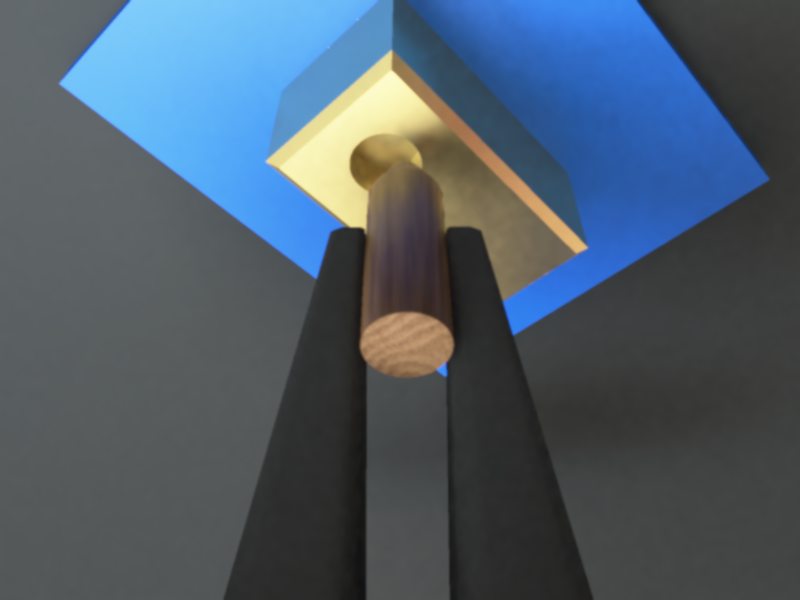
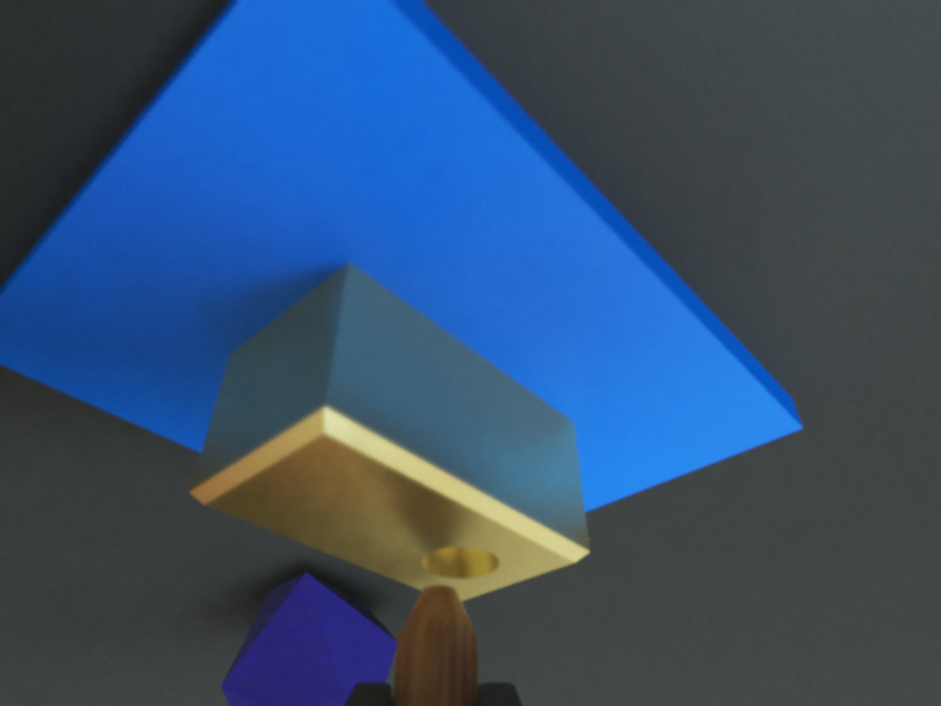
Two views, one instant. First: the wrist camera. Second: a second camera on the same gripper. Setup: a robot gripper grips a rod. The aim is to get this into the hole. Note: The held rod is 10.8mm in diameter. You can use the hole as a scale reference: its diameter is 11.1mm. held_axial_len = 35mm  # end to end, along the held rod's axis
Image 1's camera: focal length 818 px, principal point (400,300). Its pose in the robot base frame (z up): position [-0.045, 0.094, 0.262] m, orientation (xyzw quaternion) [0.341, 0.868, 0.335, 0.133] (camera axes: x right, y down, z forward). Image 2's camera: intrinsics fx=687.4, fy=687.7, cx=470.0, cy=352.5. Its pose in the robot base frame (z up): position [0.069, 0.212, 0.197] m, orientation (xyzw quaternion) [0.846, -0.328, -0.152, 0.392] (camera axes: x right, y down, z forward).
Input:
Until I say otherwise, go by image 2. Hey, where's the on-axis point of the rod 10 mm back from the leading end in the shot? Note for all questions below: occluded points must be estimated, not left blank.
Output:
(436,667)
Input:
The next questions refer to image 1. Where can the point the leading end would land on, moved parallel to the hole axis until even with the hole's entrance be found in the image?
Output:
(405,161)
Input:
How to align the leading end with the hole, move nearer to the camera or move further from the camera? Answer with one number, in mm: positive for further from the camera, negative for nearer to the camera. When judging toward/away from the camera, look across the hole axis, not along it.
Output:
0.8
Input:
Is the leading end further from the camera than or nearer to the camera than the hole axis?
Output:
nearer
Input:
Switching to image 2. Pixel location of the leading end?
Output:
(439,591)
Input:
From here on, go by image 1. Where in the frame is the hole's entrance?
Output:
(385,165)
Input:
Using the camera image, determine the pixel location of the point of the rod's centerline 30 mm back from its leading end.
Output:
(406,314)
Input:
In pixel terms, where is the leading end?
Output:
(405,175)
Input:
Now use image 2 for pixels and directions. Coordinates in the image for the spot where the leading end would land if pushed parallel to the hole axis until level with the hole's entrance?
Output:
(440,565)
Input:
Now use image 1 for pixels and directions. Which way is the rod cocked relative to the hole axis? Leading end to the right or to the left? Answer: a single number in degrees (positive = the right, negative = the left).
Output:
0
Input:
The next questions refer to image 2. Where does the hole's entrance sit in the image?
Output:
(460,563)
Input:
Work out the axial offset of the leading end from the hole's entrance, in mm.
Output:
3.8 mm
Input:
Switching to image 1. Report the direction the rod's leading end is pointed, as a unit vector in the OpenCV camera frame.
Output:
[0.00, -0.67, 0.74]
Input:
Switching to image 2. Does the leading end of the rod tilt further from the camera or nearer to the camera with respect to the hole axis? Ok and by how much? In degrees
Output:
0 degrees
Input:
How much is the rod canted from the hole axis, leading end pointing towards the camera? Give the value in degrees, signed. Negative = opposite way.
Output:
0
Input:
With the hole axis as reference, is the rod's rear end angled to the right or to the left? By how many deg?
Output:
0 degrees
